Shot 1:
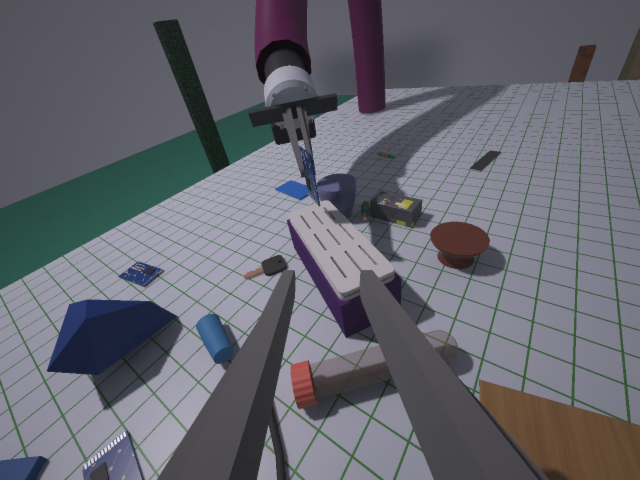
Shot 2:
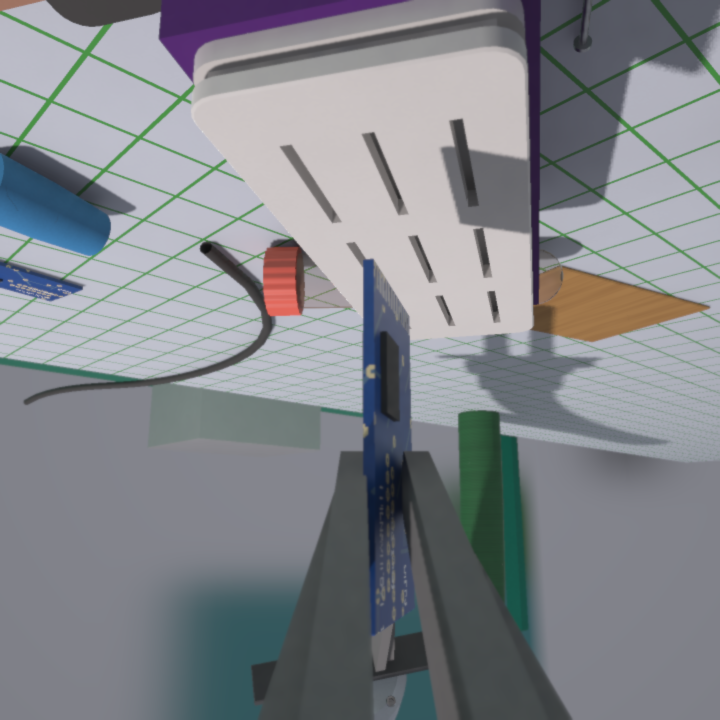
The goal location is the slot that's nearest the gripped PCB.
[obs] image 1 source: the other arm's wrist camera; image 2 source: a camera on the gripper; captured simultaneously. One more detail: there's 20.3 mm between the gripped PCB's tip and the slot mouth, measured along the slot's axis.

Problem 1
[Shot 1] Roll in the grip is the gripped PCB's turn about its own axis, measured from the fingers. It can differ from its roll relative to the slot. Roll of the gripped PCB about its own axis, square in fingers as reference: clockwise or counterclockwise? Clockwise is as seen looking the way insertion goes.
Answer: Counterclockwise
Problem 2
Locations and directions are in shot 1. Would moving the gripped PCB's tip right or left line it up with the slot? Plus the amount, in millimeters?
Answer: 0.0 mm
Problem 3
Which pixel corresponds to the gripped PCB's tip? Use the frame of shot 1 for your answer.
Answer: (314, 200)
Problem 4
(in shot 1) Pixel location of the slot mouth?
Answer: (317, 217)
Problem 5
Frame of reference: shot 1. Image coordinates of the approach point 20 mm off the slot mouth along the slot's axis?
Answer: (314, 200)
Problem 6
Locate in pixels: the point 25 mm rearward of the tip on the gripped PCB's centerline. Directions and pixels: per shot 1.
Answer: (309, 177)
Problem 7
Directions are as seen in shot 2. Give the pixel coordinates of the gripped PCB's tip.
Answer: (388, 290)
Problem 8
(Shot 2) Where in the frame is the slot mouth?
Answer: (387, 178)
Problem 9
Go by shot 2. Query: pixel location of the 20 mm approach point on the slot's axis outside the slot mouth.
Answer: (389, 288)
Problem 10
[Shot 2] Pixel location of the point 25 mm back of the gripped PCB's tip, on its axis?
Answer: (390, 443)
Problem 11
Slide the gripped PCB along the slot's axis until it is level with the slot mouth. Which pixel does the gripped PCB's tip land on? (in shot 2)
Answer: (387, 178)
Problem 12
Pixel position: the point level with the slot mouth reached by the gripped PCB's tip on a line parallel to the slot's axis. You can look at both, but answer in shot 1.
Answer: (317, 217)
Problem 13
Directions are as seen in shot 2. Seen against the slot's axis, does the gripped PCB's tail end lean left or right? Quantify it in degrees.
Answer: 0.0 degrees
